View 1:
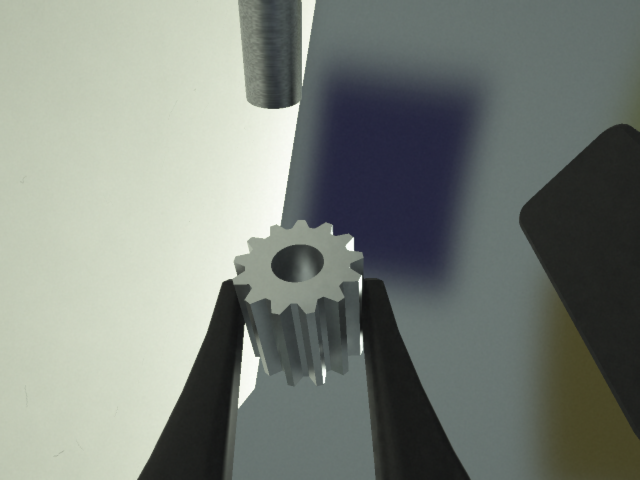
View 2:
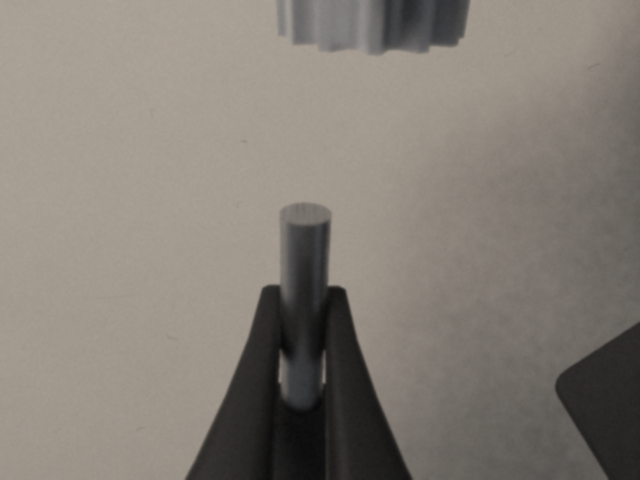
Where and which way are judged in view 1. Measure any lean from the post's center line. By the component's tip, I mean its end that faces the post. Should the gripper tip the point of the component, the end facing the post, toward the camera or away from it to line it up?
Away from it
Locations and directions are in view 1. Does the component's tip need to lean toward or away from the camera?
It needs to lean away from the camera.
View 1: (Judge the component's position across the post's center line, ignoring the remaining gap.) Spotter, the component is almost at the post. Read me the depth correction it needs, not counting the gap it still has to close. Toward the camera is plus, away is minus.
-7.9 mm
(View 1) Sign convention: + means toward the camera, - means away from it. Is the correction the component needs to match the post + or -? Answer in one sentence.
The correction is -.
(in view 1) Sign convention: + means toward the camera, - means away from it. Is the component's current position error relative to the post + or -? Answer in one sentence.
The error is +.
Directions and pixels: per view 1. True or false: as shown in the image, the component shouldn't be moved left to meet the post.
False
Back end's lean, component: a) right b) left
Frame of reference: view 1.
a
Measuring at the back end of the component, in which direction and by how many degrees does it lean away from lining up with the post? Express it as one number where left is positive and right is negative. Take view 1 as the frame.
-5°
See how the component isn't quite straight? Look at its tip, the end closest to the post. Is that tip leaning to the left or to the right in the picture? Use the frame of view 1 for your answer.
Left
